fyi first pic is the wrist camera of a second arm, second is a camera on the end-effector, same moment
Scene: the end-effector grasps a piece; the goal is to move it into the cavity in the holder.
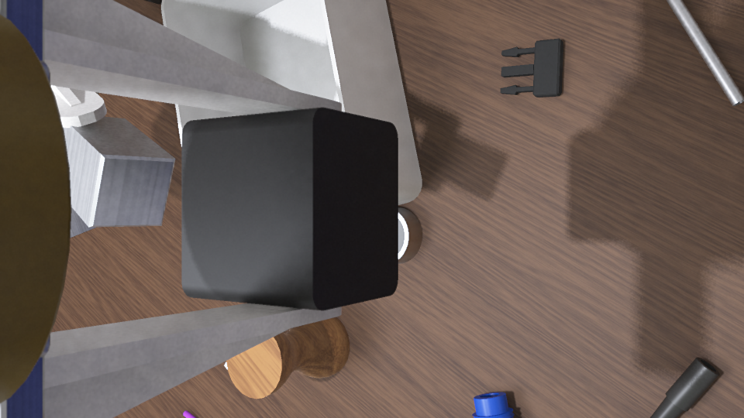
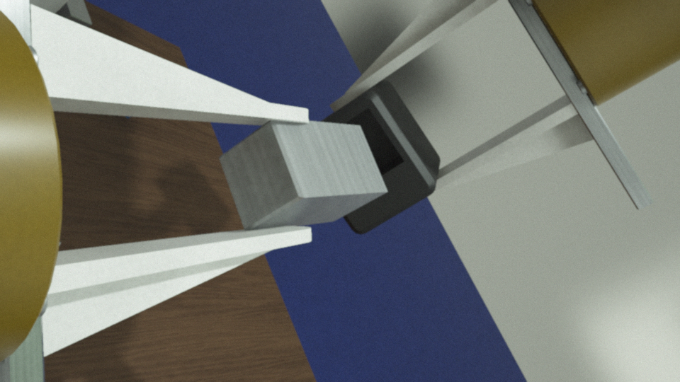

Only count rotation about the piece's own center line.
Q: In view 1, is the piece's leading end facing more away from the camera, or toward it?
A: Toward
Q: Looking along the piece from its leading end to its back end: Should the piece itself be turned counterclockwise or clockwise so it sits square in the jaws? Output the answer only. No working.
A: Counterclockwise
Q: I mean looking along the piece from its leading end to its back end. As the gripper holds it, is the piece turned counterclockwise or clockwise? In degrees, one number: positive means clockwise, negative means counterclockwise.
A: 25
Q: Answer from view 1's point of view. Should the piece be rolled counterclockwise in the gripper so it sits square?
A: Yes
